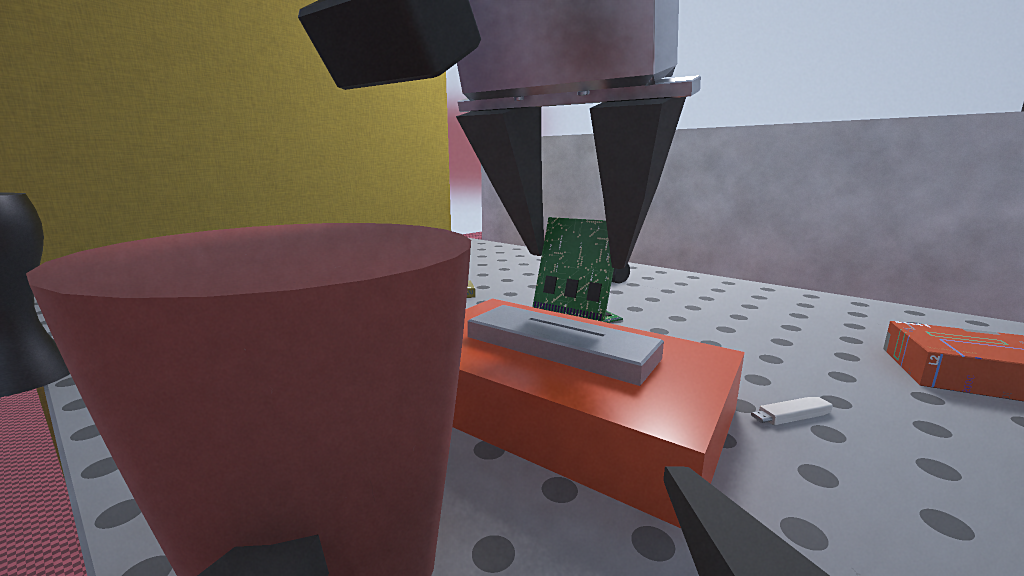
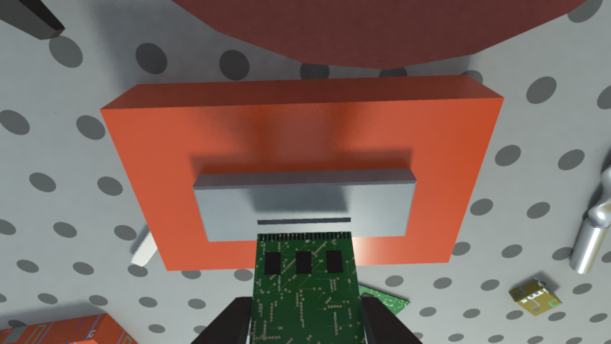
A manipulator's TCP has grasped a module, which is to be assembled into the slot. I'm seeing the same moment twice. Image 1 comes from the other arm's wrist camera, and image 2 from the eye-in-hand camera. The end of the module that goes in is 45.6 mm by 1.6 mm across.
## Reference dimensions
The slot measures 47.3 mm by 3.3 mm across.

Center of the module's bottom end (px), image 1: x=566, y=314
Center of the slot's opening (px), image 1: x=565, y=326
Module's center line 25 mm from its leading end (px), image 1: x=574, y=271
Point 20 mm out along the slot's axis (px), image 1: x=566, y=293
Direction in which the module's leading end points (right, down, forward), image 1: [-0.18, 0.98, -0.02]
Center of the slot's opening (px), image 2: x=304, y=221
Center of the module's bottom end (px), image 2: x=304, y=233
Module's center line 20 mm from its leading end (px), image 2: x=305, y=274
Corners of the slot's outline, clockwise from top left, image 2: x=257, y=220, x=351, y=217, x=350, y=222, x=257, y=224
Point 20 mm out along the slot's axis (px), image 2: x=304, y=251
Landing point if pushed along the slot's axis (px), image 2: x=304, y=222
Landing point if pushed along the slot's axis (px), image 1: x=566, y=326
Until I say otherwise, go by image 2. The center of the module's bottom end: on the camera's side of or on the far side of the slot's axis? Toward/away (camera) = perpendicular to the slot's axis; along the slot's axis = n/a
Far side
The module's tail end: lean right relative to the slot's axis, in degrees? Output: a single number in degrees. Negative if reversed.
0.9
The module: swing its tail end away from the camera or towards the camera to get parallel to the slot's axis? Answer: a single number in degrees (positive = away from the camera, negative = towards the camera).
-18.8
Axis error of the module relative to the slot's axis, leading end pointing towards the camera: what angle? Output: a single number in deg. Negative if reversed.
18.8
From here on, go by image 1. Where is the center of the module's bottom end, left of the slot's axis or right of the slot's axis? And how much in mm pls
1 mm right
